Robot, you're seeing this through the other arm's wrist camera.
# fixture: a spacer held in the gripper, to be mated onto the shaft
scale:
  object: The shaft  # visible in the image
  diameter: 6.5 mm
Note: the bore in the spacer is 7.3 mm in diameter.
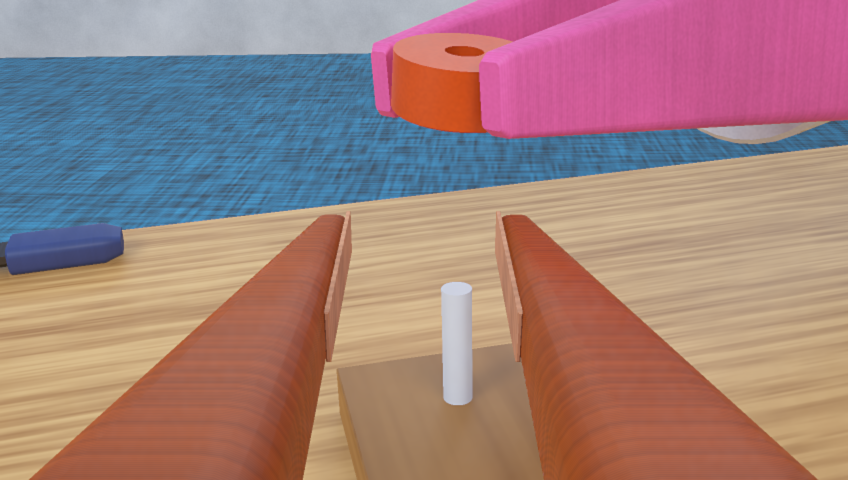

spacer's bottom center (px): (459, 109)
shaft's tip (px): (456, 288)
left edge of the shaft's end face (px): (441, 288)
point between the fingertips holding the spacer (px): (431, 88)
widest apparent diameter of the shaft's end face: 30 px
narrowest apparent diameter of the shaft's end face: 13 px
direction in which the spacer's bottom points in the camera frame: [-0.05, 0.88, 0.46]
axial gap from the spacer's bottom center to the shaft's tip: 39.1 mm
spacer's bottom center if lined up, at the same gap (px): (454, 105)
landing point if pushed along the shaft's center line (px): (461, 294)
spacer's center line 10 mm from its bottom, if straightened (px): (459, 55)

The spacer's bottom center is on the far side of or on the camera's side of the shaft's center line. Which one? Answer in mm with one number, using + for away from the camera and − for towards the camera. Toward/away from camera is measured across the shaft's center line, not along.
-3.0

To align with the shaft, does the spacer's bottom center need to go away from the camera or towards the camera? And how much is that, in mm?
away, 3.0 mm

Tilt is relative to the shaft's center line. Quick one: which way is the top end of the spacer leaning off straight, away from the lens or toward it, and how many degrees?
Toward the lens, 5°

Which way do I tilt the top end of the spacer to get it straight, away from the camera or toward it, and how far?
Away from the camera, 5 degrees

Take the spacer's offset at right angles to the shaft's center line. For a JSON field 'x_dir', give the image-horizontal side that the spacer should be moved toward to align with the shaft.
left

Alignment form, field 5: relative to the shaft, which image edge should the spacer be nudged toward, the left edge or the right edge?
Left edge

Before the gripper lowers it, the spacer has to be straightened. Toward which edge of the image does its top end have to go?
Left
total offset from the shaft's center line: 3.2 mm
